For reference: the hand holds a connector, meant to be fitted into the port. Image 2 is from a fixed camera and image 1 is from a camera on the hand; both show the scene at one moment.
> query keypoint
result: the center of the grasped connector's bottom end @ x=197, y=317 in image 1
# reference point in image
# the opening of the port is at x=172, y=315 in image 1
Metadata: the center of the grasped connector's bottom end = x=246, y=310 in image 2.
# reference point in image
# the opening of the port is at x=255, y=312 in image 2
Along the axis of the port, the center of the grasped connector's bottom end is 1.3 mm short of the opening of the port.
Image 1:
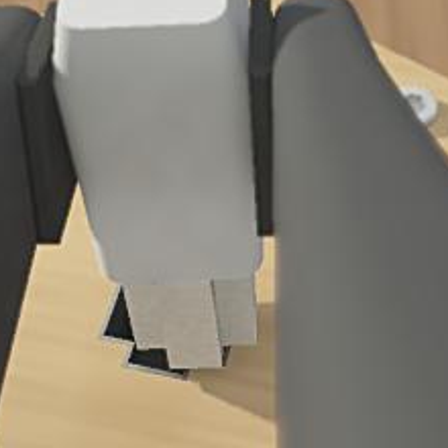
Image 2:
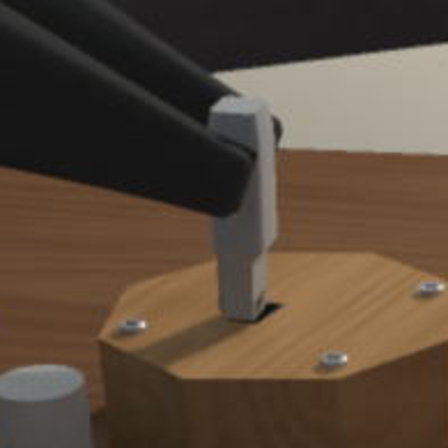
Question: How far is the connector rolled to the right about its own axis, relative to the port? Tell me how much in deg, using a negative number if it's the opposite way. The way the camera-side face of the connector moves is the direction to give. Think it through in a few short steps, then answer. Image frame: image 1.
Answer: Across its leading end, its midline runs from x=139, y=319 to x=256, y=315
Matched to the port, that would run from x=142, y=306 to x=254, y=328
So it's rolled about 15° to the right
Final answer: 15

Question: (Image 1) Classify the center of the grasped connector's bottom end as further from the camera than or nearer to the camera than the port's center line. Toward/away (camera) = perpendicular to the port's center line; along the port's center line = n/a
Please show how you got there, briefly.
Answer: Image 1: leading end at x=197, y=317, port at x=172, y=315
Image 2: leading end at x=246, y=310, port at x=255, y=312
Let g be the gap along the axis, d the offset away from image 1's camera, and s the offset to the right in image 1
s ≈ 2.4 mm
In image 1 it looks -0.8 mm out along the axis: 0.49 g + 0.87 d - 0.02 s = -0.8
In image 2 it looks 0.4 mm out along the axis: 0.93 g - 0.04 d - 0.35 s = 0.4
Solving: g = 1.3 mm, d = -1.6 mm
Final answer: Nearer

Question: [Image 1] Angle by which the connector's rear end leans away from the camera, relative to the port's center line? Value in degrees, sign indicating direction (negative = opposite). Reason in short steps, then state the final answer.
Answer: Leading end at x=197, y=317
30 mm back along its center line: x=166, y=119
If it were straight, that would be at x=167, y=131
The difference has a component of 12.0 px further from the camera
At about 9.75 px/mm, that's 12.0 / 9.75 = 1.2 mm
Its rear end leans asin(1.2 / 30) = 2° that way, so its leading end points nearer to the camera
Final answer: 2
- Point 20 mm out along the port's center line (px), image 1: x=150, y=201
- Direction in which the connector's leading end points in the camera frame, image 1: [0.05, 0.75, 0.66]
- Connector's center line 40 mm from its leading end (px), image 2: x=240, y=131
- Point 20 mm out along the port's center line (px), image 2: x=248, y=224
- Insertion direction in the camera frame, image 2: [0.00, 0.89, 0.47]
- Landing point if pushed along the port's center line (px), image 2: x=247, y=316
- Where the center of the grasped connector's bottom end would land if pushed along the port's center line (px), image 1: x=199, y=324

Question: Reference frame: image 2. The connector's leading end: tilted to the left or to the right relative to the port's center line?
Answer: Left

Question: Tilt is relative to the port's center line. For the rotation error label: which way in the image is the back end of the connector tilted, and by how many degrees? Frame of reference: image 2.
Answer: Right, 2°

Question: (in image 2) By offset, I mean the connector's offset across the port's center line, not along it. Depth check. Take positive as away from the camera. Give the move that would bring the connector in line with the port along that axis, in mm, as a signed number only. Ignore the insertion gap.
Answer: +2.2

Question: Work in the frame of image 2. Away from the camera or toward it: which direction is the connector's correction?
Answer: Away from the camera.
